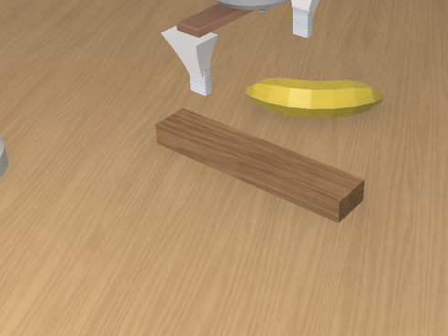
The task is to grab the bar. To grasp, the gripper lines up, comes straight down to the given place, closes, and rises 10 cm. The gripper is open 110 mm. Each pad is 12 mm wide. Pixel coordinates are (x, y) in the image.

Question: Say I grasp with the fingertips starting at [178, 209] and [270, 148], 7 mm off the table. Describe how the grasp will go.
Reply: It's held firmly, and lifts cleanly.
